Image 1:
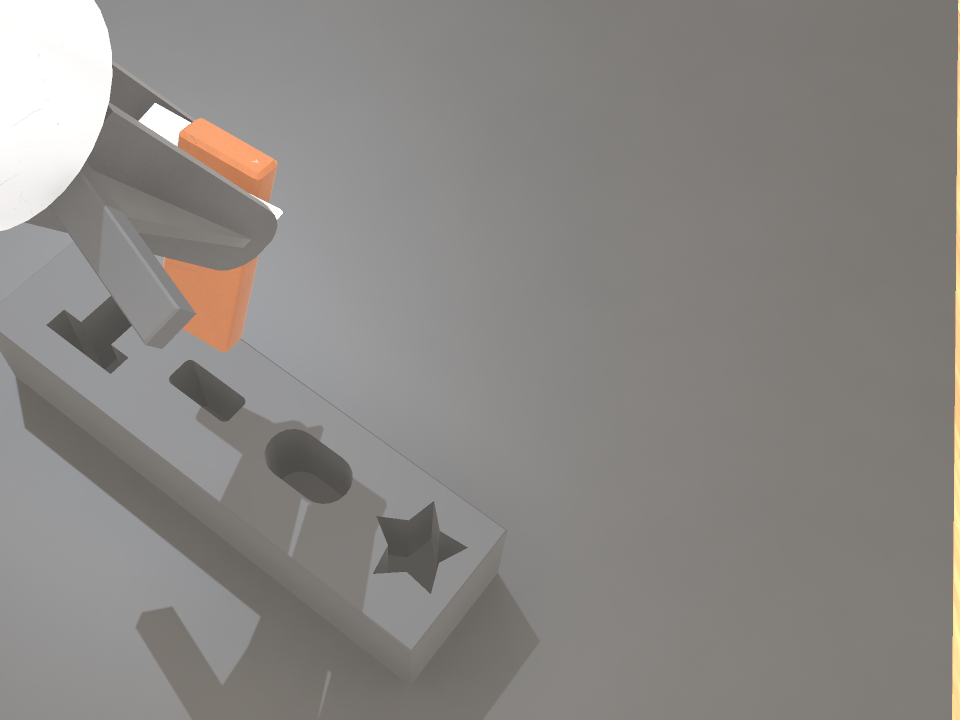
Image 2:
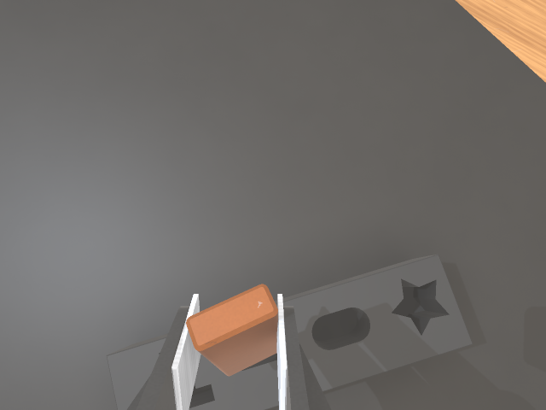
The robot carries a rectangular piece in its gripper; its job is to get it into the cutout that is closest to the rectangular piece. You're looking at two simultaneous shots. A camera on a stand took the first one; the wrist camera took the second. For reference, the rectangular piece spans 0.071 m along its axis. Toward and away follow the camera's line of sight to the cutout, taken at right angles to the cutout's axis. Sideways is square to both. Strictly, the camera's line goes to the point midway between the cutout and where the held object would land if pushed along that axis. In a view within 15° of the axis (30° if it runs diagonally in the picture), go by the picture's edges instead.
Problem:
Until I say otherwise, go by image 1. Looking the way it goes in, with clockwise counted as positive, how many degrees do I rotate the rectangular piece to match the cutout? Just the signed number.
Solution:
+9

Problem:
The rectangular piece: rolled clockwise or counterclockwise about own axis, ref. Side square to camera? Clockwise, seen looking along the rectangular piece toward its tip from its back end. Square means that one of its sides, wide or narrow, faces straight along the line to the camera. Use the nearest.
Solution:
Clockwise

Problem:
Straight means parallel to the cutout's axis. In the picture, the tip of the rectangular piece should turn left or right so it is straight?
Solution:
right

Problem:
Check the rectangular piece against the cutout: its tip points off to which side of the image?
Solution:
Left

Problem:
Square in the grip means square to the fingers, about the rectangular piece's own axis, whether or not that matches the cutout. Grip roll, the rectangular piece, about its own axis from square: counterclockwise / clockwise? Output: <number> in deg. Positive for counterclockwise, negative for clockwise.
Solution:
25

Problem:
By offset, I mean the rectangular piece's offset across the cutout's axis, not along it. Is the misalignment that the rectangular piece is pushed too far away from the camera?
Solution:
Yes

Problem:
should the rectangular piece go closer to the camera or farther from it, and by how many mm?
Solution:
closer to the camera, 5 mm
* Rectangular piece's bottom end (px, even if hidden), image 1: (199, 326)
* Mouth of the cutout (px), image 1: (207, 390)
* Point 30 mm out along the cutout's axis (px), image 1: (192, 342)
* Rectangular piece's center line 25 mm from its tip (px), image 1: (208, 268)
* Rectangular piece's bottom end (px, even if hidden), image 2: (249, 353)
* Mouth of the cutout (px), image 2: (260, 353)
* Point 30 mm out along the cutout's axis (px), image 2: (258, 365)
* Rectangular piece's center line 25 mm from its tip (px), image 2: (244, 343)
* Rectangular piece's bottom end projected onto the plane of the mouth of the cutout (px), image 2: (252, 343)
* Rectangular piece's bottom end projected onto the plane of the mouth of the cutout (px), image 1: (213, 373)
